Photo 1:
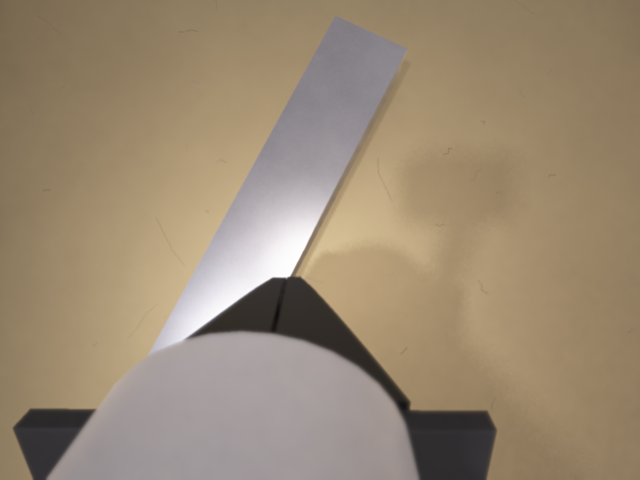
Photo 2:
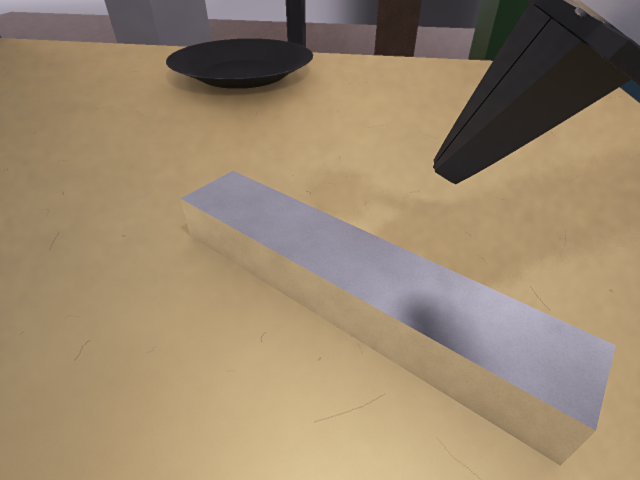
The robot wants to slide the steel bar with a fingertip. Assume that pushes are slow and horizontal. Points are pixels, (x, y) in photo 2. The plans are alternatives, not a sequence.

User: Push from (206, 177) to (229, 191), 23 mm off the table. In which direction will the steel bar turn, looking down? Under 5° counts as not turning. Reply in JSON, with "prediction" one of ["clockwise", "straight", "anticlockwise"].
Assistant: {"prediction": "straight"}

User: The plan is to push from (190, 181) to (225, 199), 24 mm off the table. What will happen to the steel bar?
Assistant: It slides along with almost no turn.

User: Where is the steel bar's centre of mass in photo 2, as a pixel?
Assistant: (351, 277)

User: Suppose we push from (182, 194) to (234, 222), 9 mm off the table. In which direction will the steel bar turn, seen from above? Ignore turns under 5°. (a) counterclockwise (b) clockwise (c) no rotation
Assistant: c

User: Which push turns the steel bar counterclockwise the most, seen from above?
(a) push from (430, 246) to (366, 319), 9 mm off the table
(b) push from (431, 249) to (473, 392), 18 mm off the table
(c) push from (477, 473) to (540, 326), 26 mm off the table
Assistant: (c)
